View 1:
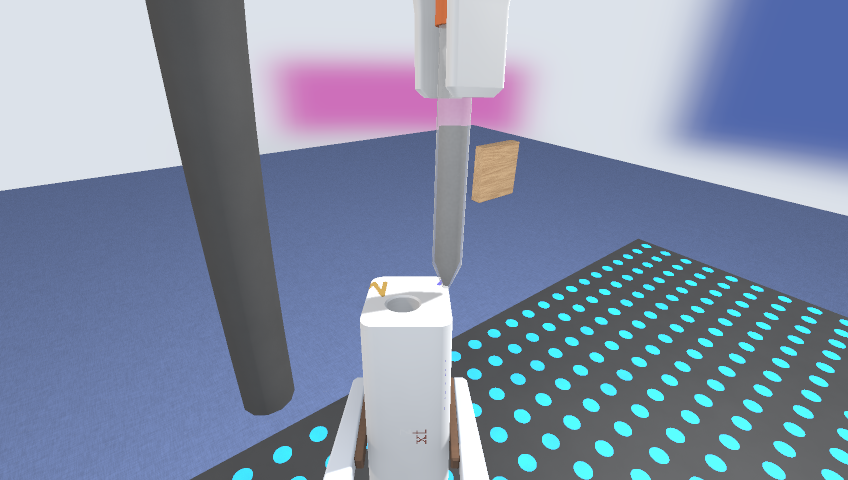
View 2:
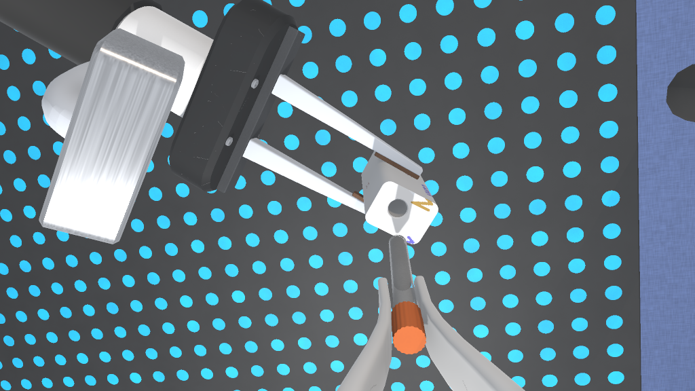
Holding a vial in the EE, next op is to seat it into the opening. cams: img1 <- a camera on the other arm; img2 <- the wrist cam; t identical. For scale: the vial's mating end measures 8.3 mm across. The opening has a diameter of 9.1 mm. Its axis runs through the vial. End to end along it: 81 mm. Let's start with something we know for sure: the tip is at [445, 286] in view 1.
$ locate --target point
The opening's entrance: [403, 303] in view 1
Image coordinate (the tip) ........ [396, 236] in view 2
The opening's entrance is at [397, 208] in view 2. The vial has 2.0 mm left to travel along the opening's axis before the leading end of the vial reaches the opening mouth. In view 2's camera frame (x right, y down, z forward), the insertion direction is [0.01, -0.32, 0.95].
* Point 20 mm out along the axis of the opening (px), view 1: [401, 234]
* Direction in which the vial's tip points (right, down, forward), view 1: [-0.02, 0.93, 0.37]
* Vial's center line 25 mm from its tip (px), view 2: [399, 259]
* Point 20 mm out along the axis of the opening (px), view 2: [402, 224]
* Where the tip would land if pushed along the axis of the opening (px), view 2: [396, 234]
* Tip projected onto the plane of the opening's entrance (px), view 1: [445, 293]
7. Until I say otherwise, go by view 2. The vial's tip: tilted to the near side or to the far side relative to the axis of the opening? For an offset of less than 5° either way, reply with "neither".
neither
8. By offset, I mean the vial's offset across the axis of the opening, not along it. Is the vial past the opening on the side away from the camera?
Yes
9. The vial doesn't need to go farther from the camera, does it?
No, it doesn't.
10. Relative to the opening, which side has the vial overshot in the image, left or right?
Left
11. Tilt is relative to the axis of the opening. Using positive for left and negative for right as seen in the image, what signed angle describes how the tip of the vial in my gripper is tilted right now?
-2.8°
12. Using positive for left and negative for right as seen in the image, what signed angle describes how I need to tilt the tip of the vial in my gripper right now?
2.8°
